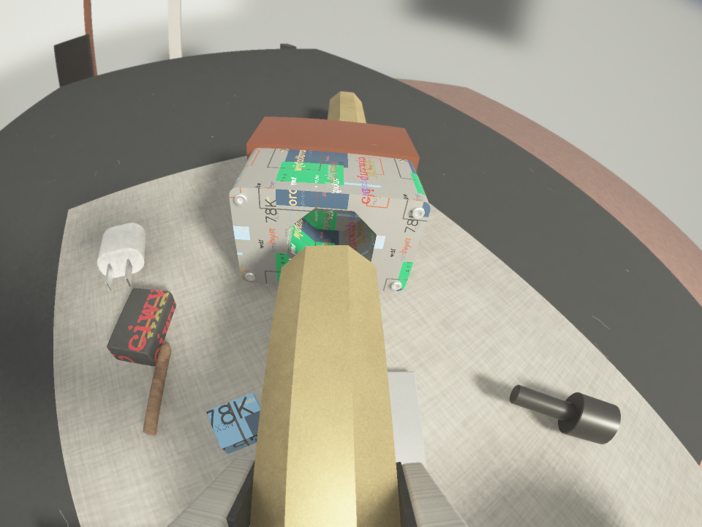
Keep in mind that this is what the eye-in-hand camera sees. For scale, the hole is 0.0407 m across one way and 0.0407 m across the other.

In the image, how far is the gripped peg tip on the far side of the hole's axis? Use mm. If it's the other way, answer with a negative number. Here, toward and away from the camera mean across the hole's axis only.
1.5
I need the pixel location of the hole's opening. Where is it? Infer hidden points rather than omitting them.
(330, 245)
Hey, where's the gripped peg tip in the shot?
(329, 278)
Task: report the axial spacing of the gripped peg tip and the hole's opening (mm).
19.7 mm
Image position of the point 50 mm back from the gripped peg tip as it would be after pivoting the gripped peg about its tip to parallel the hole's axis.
(327, 387)
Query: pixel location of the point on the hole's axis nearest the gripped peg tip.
(329, 275)
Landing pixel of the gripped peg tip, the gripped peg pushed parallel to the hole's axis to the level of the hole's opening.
(330, 248)
